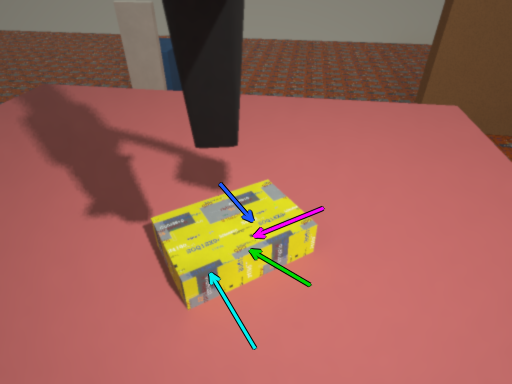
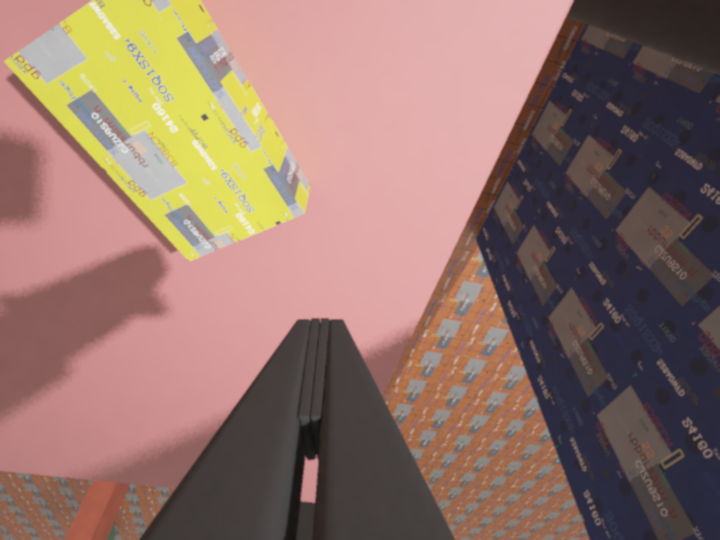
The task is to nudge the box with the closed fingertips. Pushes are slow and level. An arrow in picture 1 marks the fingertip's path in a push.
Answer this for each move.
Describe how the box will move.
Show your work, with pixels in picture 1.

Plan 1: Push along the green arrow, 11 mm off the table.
Center of mass: (233, 235)
Path: (309, 284) to (251, 250)
Looking along the push, its line passes 2 mm left of the center of mass.
That leaves almost no lever to turn it.
Answer: It slides along with almost no turn.
